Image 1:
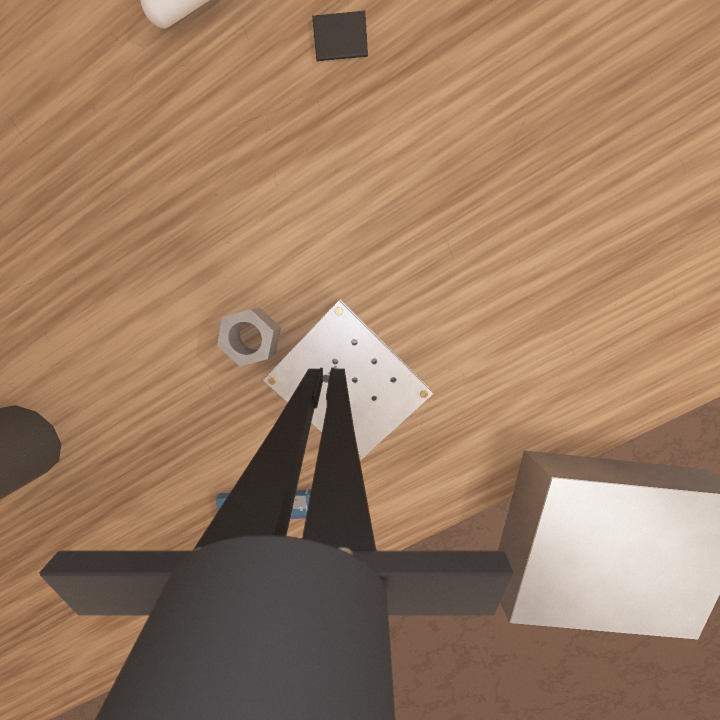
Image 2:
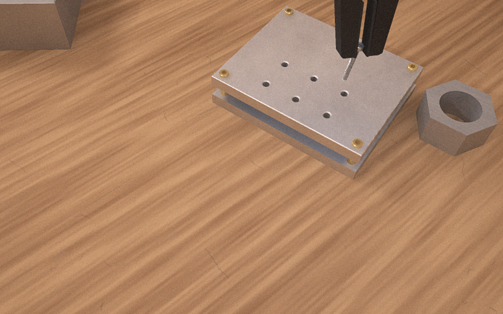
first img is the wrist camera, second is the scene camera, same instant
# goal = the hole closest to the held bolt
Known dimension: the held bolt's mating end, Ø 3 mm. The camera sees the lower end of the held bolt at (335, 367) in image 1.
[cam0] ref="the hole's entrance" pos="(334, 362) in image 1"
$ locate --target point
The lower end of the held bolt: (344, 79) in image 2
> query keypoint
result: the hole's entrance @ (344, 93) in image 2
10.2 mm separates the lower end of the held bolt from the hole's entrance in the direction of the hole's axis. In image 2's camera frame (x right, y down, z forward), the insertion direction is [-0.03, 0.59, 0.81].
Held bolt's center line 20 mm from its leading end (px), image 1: (328, 376)
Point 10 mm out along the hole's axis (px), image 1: (333, 365)
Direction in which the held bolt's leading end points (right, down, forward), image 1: [0.16, -0.24, 0.96]
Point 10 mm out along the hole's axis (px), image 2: (347, 81)
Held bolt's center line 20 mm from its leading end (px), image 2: (356, 51)
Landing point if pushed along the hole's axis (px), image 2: (341, 91)
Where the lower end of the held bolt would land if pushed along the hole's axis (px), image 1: (336, 364)

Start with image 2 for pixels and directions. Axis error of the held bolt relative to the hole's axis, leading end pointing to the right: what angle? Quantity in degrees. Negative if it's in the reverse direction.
-7.3

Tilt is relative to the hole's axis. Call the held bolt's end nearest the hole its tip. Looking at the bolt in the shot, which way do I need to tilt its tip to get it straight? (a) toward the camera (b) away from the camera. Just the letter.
b

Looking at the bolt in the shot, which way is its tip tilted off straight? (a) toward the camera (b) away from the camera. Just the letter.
a

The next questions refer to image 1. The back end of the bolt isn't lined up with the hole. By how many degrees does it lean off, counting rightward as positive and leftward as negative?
-9.0°

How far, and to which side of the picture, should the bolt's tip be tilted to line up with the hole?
9.0° to the left
